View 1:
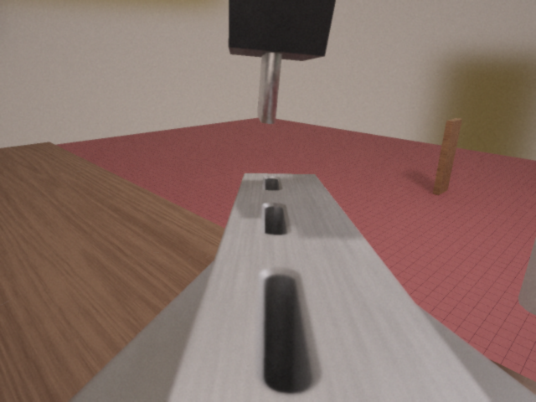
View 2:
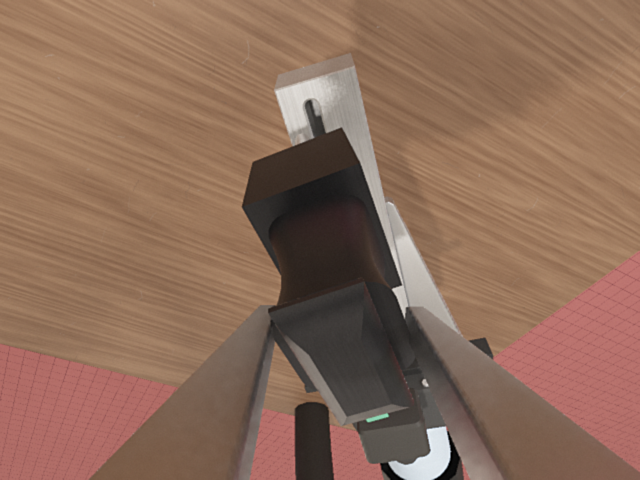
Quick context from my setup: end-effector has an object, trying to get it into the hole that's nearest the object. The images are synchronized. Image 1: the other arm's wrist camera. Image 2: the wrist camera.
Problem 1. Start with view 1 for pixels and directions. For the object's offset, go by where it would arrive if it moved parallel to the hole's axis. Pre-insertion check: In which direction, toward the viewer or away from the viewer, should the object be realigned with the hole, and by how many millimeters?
Away from the viewer, 2.4 mm
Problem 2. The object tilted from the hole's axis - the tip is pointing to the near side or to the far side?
Far side
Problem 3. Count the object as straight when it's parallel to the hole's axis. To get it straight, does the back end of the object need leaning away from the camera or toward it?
Away from the camera
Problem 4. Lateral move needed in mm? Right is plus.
3.1 mm
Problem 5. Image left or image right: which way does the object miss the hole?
Image left
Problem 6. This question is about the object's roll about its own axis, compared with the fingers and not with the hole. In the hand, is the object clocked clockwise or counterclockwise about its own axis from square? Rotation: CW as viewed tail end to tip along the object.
Counterclockwise
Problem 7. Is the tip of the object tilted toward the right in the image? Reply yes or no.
no
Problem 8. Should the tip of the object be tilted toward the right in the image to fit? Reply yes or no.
yes
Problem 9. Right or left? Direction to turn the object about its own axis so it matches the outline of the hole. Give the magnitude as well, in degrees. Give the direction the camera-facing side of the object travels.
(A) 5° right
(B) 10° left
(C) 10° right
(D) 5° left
D
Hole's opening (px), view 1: [272, 182]
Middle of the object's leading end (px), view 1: [265, 119]
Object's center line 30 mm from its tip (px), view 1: [273, 33]
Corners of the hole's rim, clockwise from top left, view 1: [265, 176], [277, 176], [280, 190], [265, 189]
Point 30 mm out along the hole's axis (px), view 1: [273, 105]
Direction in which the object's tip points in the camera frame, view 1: [-0.08, 0.94, 0.32]
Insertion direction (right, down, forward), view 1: [-0.01, 0.97, 0.24]
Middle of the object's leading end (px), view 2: [313, 166]
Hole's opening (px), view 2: [319, 134]
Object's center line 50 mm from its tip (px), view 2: [328, 247]
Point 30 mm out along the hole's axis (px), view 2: [319, 164]
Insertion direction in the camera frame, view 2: [0.01, -0.56, 0.83]
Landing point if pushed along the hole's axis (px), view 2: [313, 141]
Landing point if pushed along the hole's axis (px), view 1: [264, 183]
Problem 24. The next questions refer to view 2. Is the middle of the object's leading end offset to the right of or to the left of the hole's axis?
Left
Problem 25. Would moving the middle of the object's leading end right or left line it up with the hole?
Right
